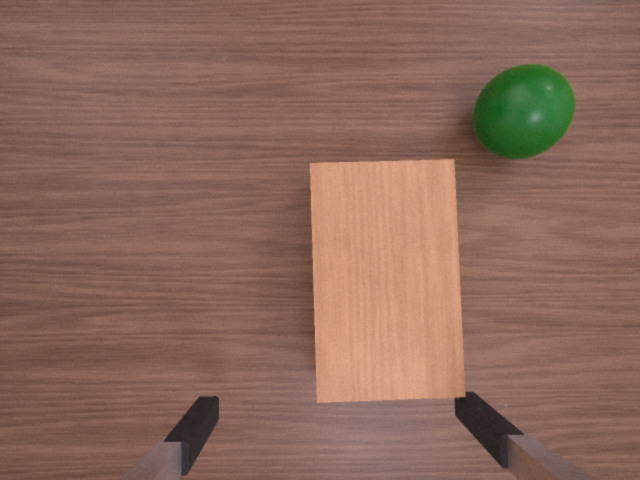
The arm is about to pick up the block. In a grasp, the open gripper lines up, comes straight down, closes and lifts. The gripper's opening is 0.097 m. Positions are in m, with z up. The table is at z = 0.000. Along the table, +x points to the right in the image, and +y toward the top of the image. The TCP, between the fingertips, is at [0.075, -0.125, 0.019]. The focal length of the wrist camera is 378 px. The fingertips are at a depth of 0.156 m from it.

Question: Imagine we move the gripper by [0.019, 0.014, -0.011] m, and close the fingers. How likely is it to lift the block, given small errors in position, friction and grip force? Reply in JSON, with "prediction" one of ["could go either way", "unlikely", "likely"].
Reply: {"prediction": "likely"}
